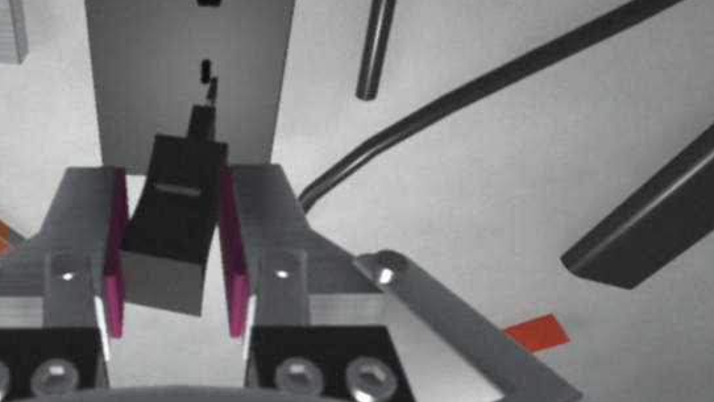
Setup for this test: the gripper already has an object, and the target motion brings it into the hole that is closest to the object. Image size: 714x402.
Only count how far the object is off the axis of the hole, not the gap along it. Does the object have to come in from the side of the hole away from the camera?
Yes
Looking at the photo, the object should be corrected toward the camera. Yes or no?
Yes
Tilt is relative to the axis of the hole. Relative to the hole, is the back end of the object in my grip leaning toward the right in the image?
No
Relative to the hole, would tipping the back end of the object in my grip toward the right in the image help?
Yes
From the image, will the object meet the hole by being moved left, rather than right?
Yes
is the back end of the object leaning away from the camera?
yes
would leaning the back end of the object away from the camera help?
no
